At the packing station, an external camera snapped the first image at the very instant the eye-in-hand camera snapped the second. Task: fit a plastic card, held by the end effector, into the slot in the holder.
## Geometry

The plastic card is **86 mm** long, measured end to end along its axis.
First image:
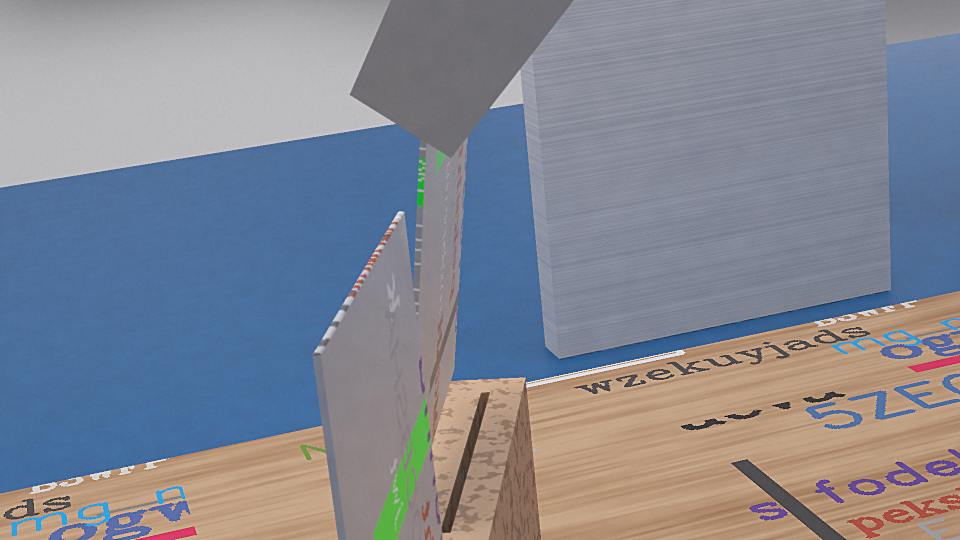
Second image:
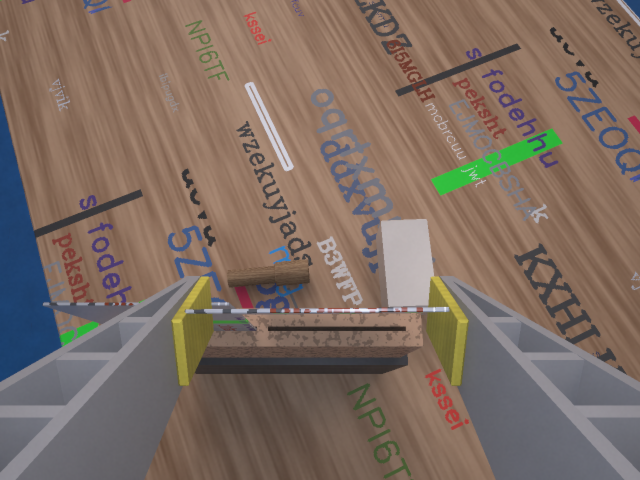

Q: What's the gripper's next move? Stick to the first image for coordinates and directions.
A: Tilt the plastic card's top 9 deg left and 6 deg to the far side, pivoting on its leading end. Move the plastic card 5.8 mm right. Then slide it straight in.
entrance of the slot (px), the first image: [467, 455]
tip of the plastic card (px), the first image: [430, 441]
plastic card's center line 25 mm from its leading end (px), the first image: [437, 304]
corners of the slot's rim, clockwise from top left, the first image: [480, 393], [489, 393], [451, 530], [440, 531]
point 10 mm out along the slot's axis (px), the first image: [461, 400]
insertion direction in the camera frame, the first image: [0.10, 0.95, 0.30]
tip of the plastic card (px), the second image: [335, 312]
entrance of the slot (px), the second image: [336, 328]
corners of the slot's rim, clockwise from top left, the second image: [269, 326], [404, 326], [404, 330], [269, 331]
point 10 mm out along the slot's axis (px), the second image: [337, 325]
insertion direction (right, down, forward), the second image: [0.01, 0.33, 0.94]
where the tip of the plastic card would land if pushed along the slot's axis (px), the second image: [335, 314]
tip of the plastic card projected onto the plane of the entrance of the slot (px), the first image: [432, 458]
